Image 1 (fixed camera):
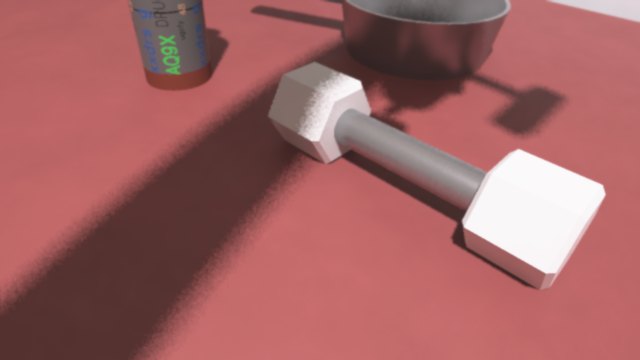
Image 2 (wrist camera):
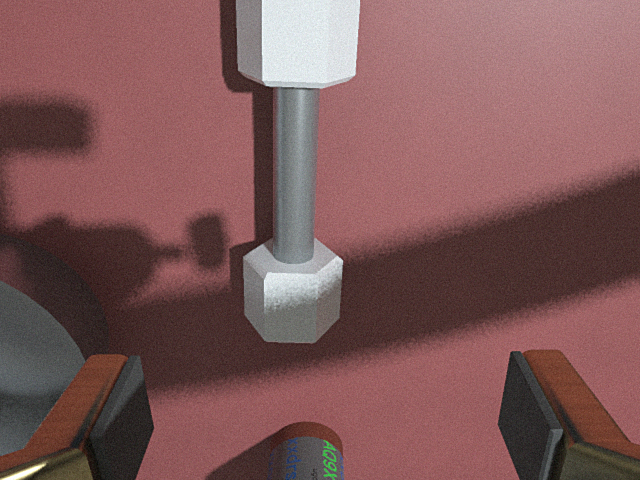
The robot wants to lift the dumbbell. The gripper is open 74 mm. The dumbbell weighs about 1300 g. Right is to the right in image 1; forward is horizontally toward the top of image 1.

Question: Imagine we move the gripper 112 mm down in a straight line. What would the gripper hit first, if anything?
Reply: Nothing
